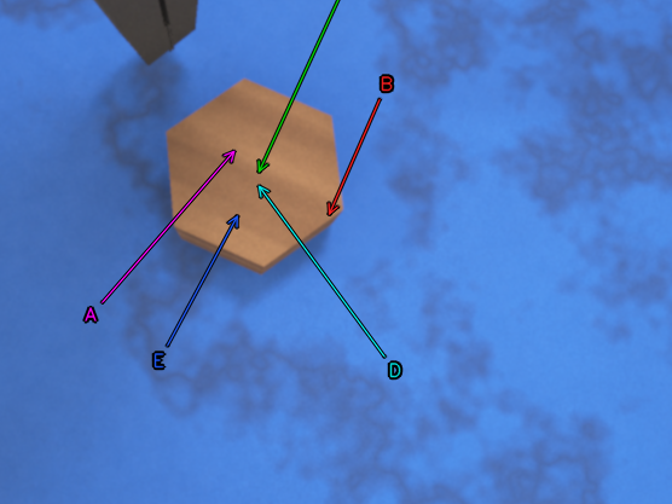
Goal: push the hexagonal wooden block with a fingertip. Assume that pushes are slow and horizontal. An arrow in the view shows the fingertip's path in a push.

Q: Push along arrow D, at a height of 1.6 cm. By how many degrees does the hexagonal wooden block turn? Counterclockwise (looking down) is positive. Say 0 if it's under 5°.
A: 0
